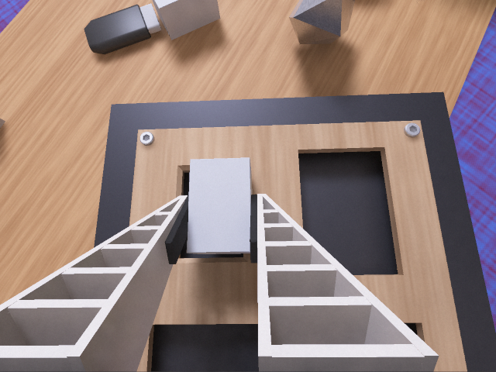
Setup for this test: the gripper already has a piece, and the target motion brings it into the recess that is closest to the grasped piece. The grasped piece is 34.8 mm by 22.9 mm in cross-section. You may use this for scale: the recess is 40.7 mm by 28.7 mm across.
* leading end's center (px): [226, 213]
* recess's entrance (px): [210, 211]
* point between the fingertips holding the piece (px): [223, 204]
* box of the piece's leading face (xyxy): [200, 175, 253, 254]
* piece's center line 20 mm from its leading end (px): [220, 205]
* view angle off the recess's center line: 14 degrees
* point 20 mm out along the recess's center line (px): [201, 202]

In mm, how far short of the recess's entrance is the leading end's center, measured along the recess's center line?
Hard to tell from nearly end-on: probably 0 to 5 mm. A look from the side would settle it.
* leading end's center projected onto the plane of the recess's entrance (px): [227, 214]
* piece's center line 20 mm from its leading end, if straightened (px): [220, 205]

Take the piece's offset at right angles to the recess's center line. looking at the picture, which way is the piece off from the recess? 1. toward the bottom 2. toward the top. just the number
1

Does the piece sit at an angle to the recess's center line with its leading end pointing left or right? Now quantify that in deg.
0 degrees
